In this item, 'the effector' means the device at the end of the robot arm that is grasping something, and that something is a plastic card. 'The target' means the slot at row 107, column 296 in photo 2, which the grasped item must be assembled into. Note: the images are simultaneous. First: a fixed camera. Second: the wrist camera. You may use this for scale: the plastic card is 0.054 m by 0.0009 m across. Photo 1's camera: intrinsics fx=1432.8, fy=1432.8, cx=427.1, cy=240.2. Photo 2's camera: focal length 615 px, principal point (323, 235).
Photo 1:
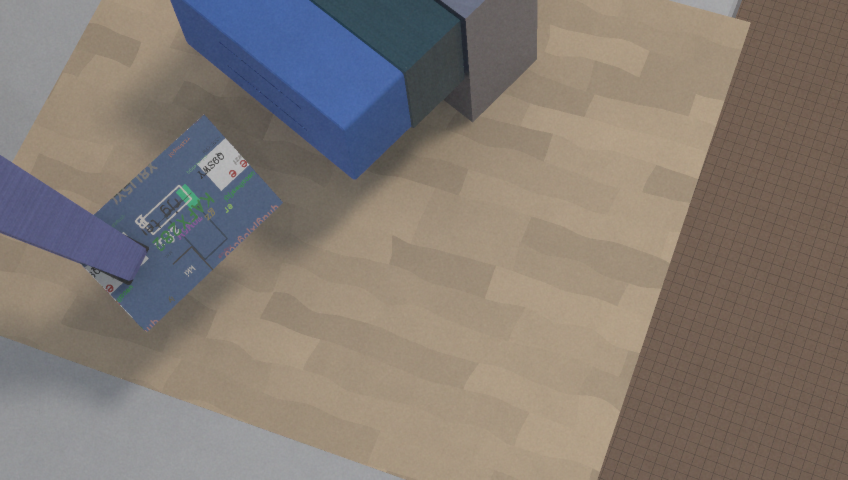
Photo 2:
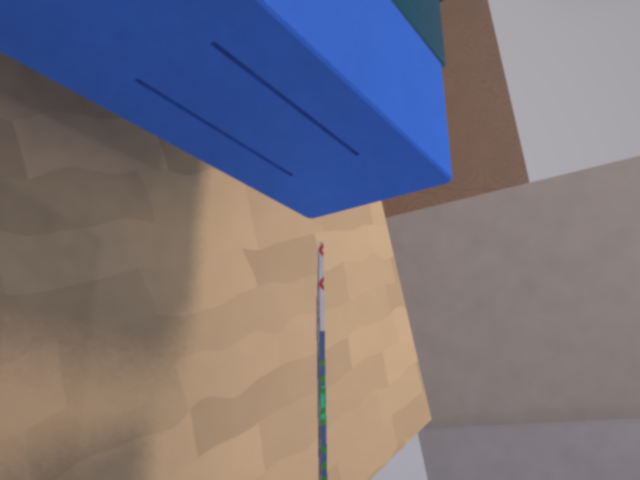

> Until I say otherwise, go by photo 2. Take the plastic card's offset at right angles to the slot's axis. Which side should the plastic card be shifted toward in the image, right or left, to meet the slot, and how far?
Left, 5.0 mm

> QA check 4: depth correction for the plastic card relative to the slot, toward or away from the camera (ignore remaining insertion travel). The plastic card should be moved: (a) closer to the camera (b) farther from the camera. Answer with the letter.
a
